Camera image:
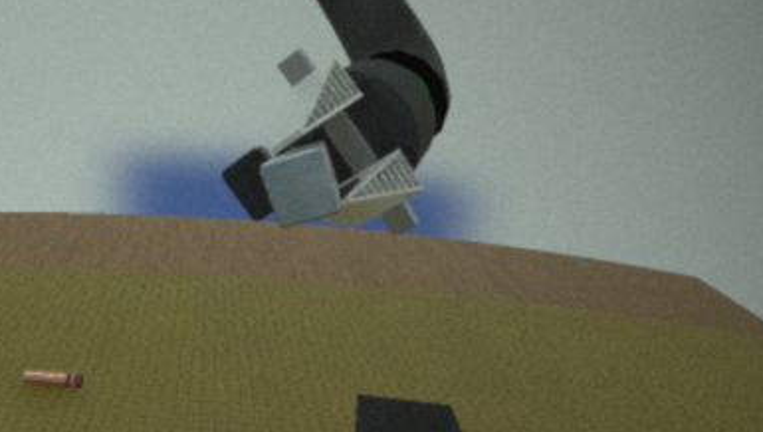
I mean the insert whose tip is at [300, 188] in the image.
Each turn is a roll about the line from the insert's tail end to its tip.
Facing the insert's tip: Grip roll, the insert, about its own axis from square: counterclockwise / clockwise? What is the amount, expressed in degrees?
17° clockwise
